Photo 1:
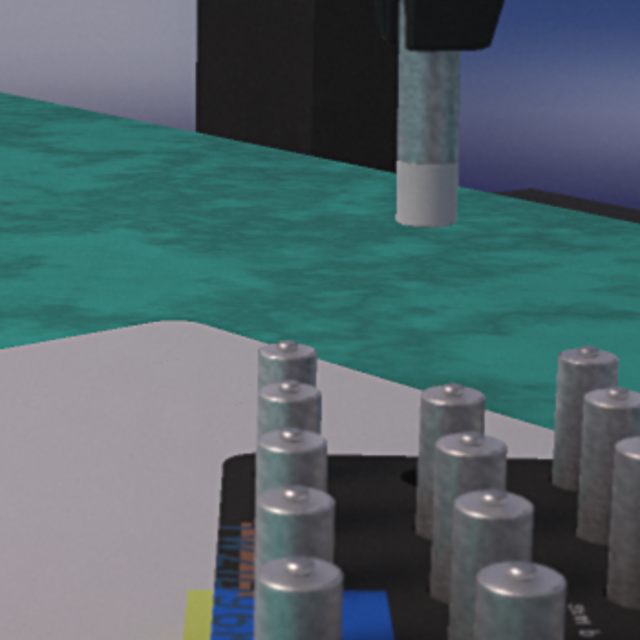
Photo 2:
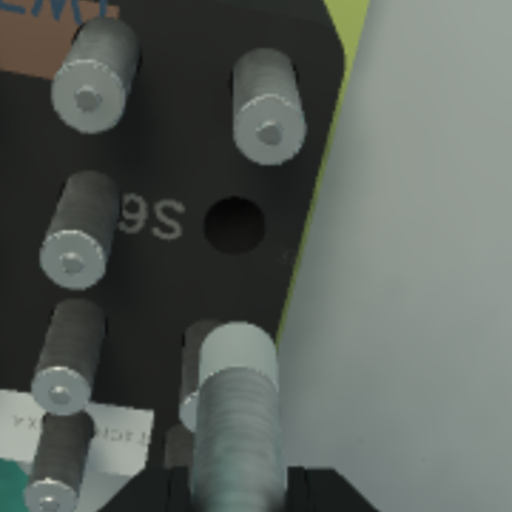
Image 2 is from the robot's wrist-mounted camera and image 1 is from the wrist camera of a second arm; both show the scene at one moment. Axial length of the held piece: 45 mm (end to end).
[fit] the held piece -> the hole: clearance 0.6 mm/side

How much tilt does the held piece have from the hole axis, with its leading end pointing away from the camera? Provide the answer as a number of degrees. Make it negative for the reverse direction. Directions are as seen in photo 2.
1

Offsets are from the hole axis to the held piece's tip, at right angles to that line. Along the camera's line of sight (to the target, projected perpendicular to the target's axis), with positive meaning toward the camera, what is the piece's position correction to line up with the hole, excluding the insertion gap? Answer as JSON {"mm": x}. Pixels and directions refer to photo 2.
{"mm": -2.8}

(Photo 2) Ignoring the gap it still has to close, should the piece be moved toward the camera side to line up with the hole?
No

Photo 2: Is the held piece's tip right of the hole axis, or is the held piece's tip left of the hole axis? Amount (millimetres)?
Right, 0.2 mm

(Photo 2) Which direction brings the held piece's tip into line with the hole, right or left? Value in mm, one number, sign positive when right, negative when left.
-0.2
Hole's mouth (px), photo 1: (433, 478)
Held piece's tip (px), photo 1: (426, 222)
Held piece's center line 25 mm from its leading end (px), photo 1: (429, 79)
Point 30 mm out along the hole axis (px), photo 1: (438, 315)
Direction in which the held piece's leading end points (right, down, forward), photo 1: [0.01, 0.98, 0.20]
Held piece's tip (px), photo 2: (238, 353)
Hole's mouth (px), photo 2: (234, 226)
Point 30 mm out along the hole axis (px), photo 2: (236, 309)
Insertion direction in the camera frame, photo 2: [-0.01, -0.57, 0.82]
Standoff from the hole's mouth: 46.7 mm
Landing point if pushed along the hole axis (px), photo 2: (235, 212)
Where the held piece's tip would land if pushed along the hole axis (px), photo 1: (417, 478)
